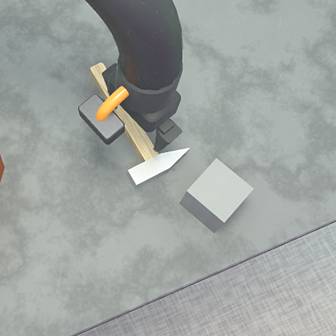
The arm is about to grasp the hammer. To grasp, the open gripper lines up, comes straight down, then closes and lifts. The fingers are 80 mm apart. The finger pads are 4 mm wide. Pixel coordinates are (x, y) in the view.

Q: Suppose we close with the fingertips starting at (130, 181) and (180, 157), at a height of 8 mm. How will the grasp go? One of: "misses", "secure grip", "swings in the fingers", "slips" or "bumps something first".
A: bumps something first
